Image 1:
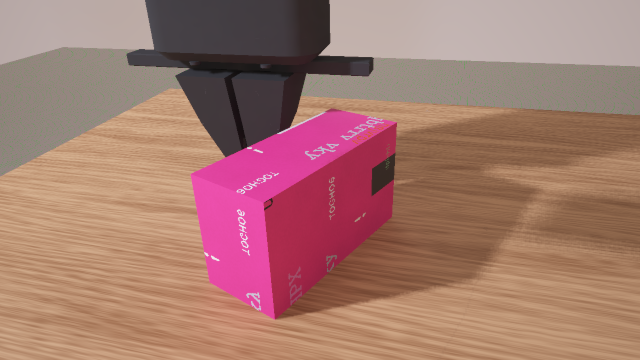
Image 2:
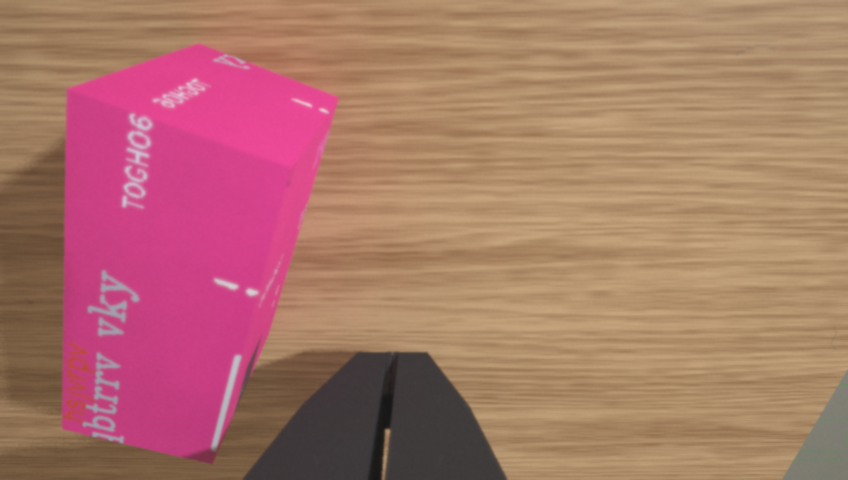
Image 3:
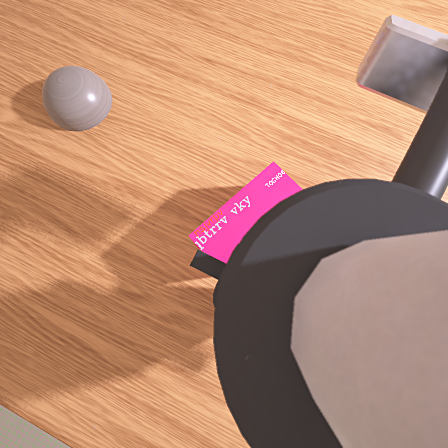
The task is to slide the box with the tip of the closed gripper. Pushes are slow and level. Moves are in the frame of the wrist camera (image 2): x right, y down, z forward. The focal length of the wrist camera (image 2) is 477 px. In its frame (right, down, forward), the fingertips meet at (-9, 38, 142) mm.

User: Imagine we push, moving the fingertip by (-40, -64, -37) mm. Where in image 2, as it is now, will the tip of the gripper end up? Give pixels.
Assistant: (204, 122)

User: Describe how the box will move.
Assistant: It slides, and turns counterclockwise by about 20° (seen from above).
